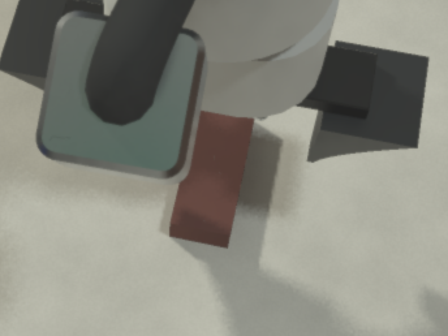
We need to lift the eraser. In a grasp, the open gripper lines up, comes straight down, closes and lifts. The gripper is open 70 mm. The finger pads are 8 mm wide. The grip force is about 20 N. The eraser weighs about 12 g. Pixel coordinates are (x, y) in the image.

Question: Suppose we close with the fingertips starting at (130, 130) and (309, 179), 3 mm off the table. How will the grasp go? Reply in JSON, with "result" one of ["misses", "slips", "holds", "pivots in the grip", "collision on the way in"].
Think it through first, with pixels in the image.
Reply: Way in: clear.
The fingers overlap it by 9 mm from their tips.
Width at the pads: 22 mm
Once gripped, the pads press on it head-on.
Weight: about 12 g
Center of mass: (213, 170), 9 mm horizontally from the middle of where it's gripped
The pads can hold that.
Answer: {"result": "holds"}
